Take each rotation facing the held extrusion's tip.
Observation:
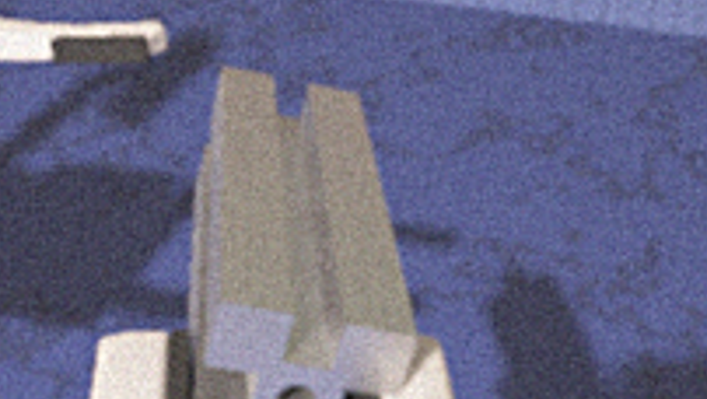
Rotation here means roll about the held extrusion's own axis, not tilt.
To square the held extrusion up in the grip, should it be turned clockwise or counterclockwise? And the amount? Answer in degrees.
clockwise, 12°
